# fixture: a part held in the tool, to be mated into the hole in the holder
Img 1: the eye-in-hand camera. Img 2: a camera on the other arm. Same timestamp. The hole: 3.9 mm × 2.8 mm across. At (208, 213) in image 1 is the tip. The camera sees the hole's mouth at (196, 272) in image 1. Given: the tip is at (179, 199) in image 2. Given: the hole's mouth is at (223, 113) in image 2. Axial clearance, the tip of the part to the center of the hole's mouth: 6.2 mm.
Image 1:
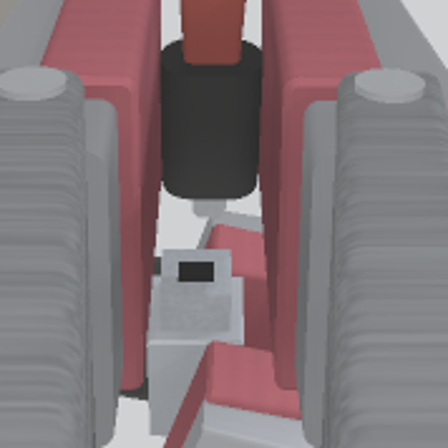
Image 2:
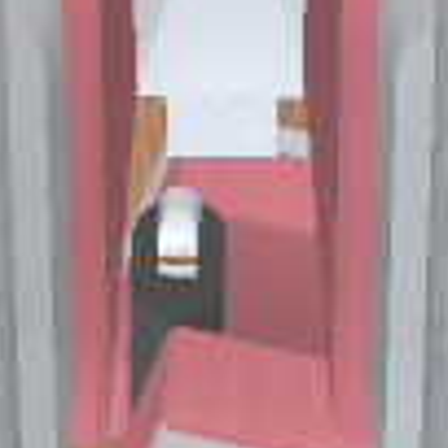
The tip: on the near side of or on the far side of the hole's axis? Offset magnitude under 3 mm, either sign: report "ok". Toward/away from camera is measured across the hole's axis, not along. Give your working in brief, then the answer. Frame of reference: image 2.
Image 2: tip at (179, 199), hole at (223, 113)
Image 1: tip at (208, 213), hole at (196, 272)
Let g be the gap along the axis, d the offset away from image 2's camera, and s the offset to the right in image 2
s ≈ -2.8 mm
In image 2 it looks 5.4 mm out along the axis: 0.73 g - 0.69 d - 0.01 s = 5.4
In image 1 it looks 1.4 mm across the axis (right is positive): -1.0 d - 0.06 s = 1.4
Solving: g = 6.2 mm, d = -1.2 mm
Answer: ok
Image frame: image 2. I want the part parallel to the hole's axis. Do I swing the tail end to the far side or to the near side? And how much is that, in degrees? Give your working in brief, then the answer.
Tip at (179, 199)
10 mm back along its center line: (177, 307)
If it were straight, that would be at (182, 307)
The difference has a component of 0.4 px to the near side
At about 11.68 px/mm, that's 0.4 / 11.68 = 0.0 mm
Its tail end leans asin(0.0 / 10) = 0° that way
Answer: 0°
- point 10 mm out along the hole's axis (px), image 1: (196, 208)
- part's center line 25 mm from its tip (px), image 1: (212, 24)
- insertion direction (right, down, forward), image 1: [-0.02, 0.79, 0.61]
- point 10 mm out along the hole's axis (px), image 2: (224, 226)
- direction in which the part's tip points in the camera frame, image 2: [0.03, -0.84, -0.55]
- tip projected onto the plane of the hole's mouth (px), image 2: (177, 127)
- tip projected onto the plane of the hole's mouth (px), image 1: (208, 252)
